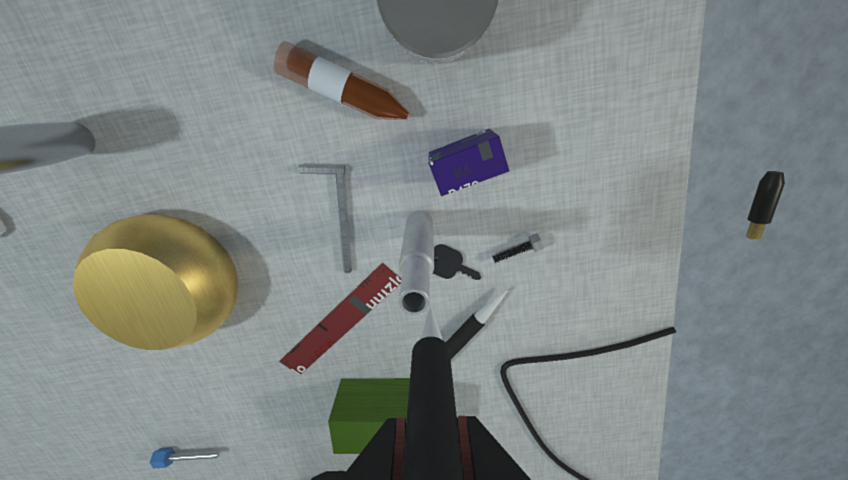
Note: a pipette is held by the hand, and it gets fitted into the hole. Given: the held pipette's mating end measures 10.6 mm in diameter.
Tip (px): (430, 311)
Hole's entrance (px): (413, 302)
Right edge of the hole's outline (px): (425, 302)
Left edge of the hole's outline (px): (401, 302)
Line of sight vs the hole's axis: 32°
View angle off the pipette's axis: 25°
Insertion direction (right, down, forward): [0.01, -0.40, 0.92]
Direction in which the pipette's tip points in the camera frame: [0.00, -0.26, 0.97]
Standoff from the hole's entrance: 12.7 mm
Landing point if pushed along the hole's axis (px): (430, 296)
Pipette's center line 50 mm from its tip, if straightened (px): (430, 400)

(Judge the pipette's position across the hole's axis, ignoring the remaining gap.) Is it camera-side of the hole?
Yes.

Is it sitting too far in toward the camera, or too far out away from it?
Too far in toward the camera

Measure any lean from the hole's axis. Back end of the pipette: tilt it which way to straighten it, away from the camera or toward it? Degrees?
Away from the camera, 9°

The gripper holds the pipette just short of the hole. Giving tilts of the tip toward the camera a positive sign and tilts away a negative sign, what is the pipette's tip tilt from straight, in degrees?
-9°
